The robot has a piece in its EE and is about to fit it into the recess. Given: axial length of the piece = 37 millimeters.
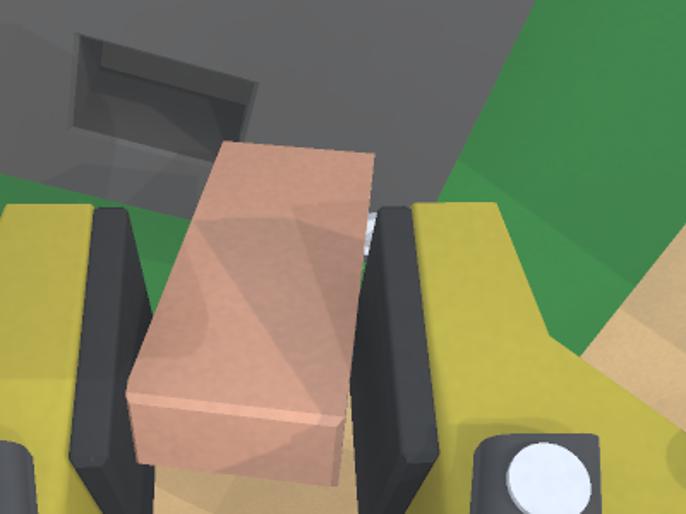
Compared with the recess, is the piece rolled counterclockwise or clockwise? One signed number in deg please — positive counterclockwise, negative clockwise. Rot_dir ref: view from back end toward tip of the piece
13.9

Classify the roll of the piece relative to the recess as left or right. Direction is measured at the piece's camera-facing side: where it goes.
left

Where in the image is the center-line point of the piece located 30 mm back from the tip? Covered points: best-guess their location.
(248, 380)

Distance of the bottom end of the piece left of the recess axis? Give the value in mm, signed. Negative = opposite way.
-16

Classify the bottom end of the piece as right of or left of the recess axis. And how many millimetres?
right, 16 mm

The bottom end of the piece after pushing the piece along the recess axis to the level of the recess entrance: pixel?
(304, 117)

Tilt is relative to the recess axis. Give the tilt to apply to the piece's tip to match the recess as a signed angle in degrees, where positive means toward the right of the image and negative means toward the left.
-4.6°

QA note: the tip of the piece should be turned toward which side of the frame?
Left

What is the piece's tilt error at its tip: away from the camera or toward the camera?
The tip is off by 3.3° away from the camera.

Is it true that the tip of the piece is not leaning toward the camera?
Yes

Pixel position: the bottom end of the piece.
(297, 177)

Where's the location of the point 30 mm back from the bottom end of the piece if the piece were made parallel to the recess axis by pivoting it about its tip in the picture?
(274, 402)

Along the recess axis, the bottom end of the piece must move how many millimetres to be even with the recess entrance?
12 mm

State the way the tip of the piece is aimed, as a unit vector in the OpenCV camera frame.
[0.14, -0.66, 0.74]

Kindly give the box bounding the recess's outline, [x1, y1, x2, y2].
[71, 37, 253, 170]

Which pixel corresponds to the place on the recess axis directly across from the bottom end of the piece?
(140, 166)

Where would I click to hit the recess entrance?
(160, 107)
